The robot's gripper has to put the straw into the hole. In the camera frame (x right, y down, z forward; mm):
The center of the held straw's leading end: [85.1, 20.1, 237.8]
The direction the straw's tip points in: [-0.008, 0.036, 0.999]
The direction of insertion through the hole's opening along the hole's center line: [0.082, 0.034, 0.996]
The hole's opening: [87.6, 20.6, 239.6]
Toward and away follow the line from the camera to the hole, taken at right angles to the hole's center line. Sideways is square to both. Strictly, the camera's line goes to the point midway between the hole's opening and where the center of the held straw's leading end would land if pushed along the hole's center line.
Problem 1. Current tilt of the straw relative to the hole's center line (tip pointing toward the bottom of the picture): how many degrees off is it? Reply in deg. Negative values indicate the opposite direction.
+1

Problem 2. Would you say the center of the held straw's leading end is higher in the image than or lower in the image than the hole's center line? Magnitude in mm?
0.0 mm

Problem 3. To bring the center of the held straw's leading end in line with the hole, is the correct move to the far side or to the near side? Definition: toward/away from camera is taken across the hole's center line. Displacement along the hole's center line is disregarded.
far side

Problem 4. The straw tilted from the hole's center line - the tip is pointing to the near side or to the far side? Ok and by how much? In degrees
near side, 5°
